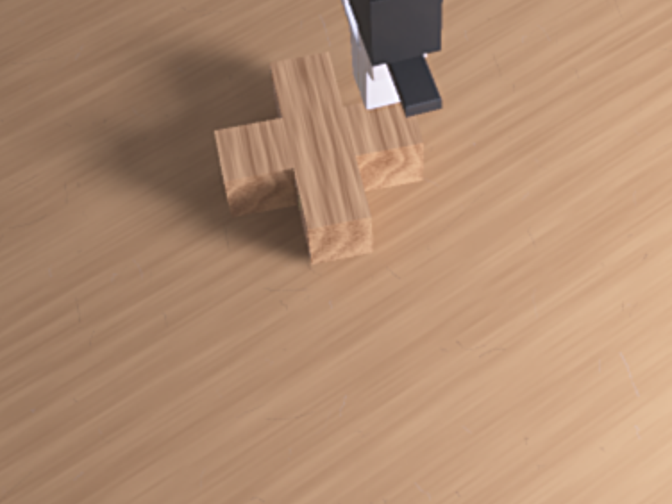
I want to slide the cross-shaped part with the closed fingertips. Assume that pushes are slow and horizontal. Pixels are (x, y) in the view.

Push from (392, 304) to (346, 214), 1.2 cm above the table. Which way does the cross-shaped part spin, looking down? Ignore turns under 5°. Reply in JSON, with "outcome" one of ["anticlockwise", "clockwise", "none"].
{"outcome": "none"}
